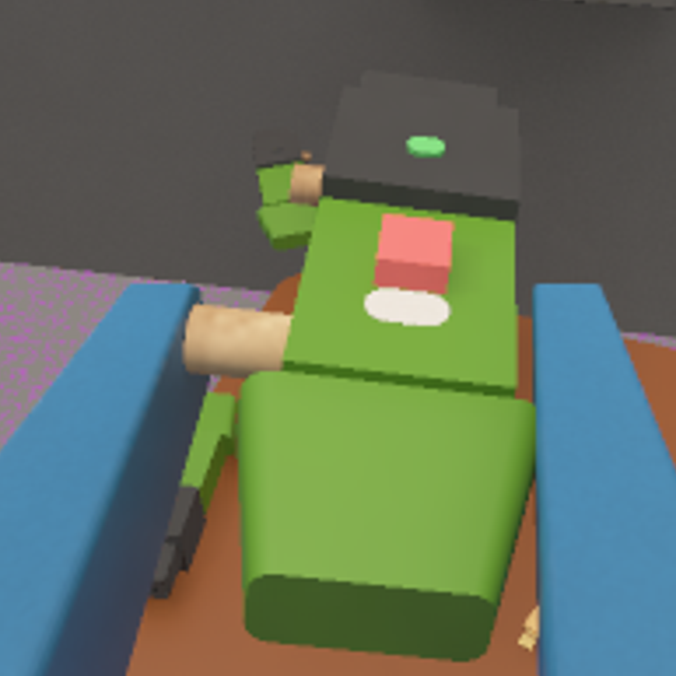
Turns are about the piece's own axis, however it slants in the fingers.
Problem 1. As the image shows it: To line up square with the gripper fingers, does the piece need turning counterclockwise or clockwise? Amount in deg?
counterclockwise, 9°
